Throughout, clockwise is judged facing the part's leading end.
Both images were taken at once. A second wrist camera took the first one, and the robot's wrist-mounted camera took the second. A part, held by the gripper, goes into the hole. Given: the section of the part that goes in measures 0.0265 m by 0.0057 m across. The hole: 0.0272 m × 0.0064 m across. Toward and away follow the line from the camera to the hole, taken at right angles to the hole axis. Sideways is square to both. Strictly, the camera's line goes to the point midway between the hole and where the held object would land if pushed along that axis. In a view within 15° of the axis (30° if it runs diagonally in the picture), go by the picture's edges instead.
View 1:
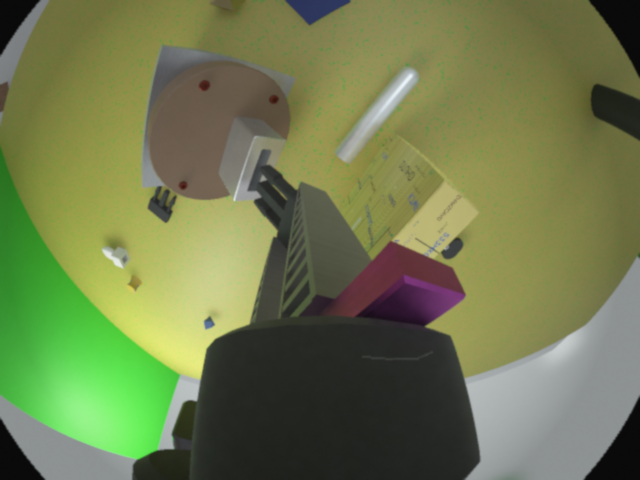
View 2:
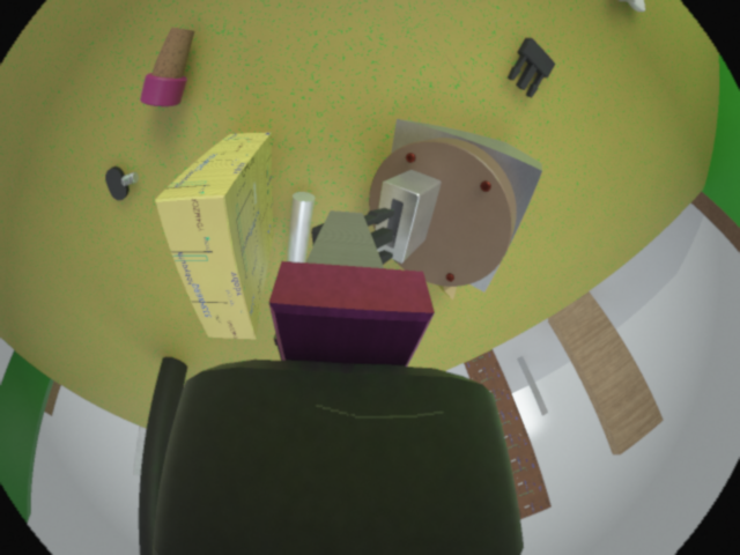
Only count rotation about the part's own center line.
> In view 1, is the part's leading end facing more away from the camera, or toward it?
away
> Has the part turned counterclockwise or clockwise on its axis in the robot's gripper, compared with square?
clockwise
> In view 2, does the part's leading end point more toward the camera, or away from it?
away
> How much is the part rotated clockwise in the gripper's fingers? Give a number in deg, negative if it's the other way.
12
